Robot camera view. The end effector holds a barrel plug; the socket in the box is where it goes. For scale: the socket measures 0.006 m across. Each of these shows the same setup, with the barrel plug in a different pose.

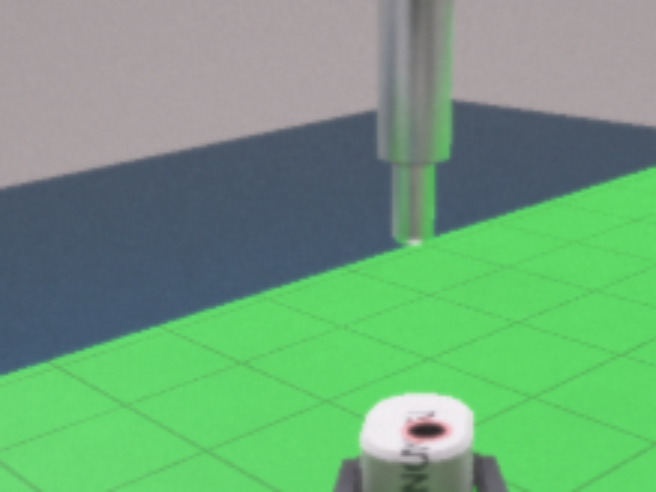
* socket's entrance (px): (426, 430)

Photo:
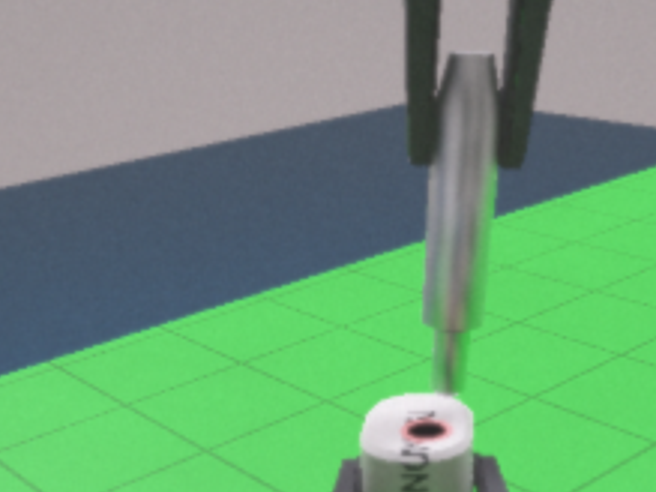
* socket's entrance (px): (426, 430)

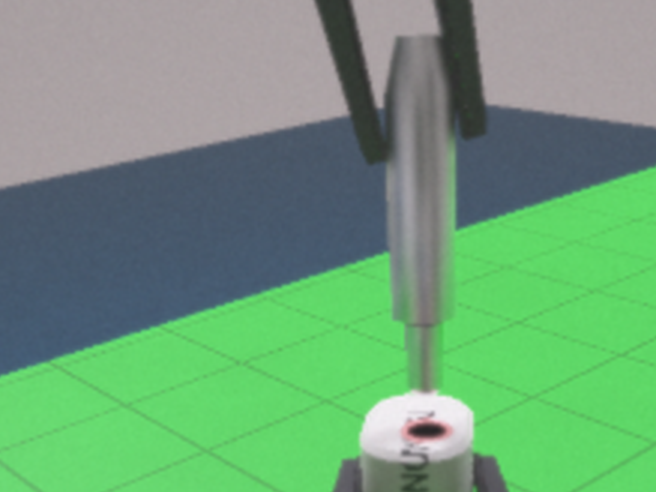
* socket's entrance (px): (426, 430)

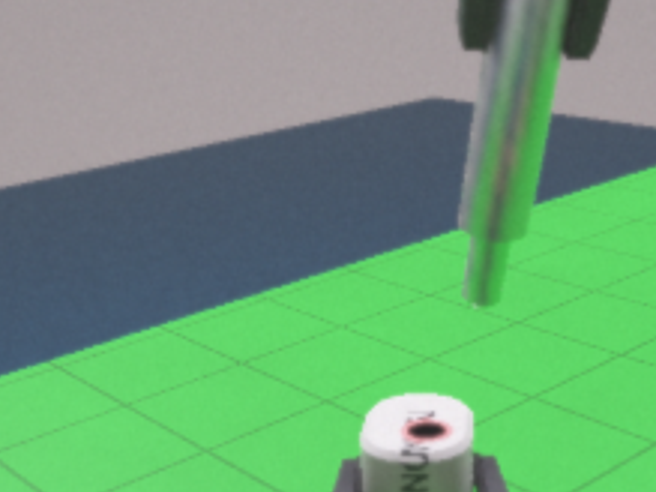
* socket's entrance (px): (426, 430)

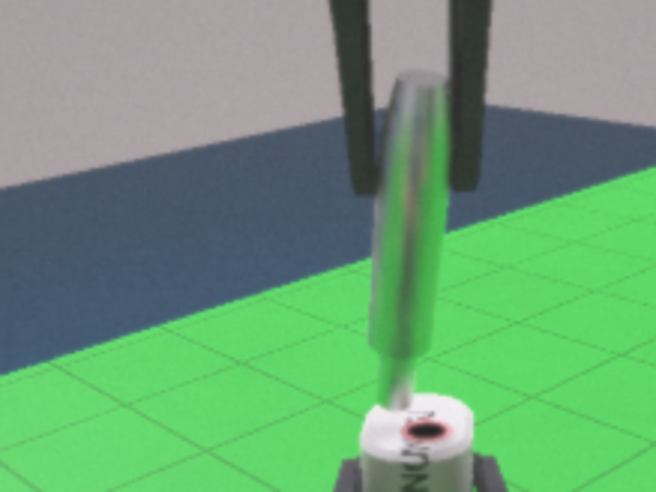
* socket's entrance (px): (426, 430)

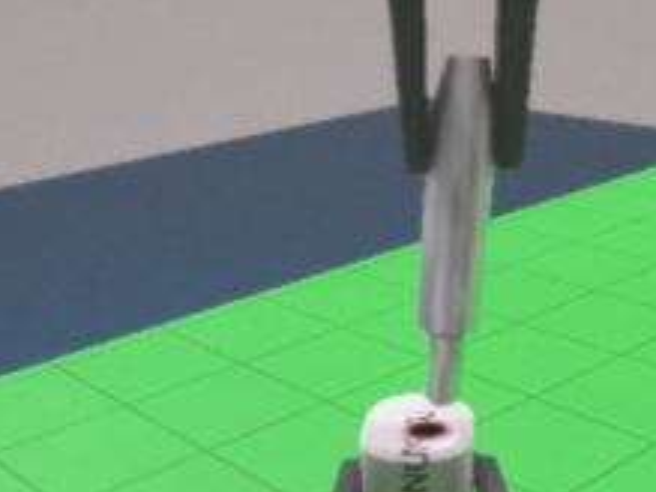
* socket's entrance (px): (426, 430)

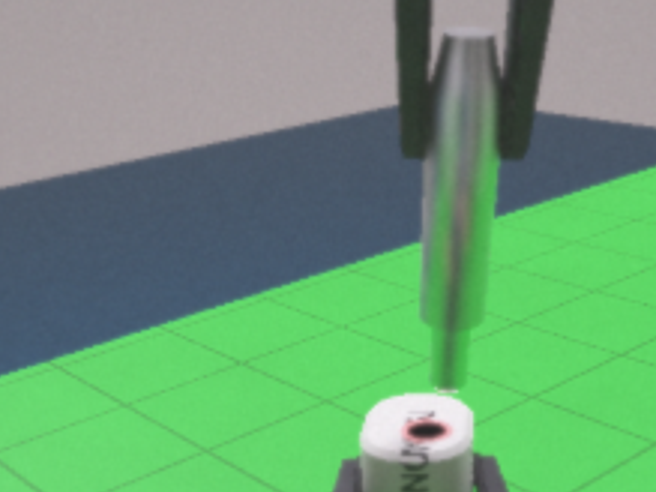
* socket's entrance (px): (426, 430)

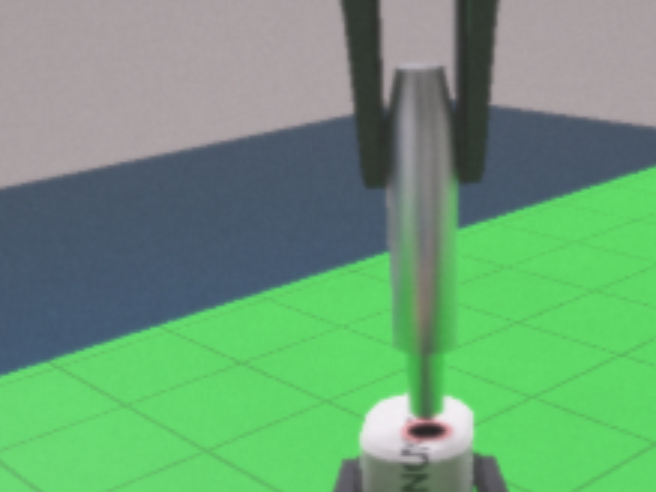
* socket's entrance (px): (426, 430)
